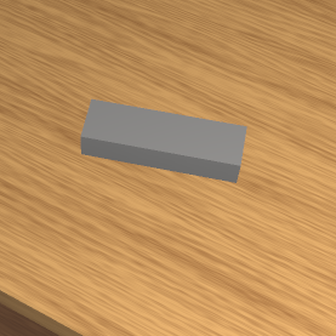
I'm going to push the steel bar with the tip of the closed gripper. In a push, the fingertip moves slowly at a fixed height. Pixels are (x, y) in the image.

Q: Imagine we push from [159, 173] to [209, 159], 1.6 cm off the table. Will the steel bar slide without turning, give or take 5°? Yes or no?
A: No
